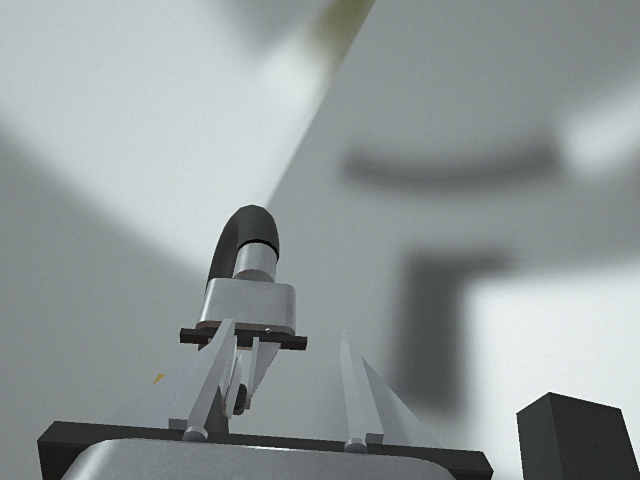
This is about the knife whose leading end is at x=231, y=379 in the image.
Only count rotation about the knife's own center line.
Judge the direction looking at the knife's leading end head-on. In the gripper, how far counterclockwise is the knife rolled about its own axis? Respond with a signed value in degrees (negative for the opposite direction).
-7
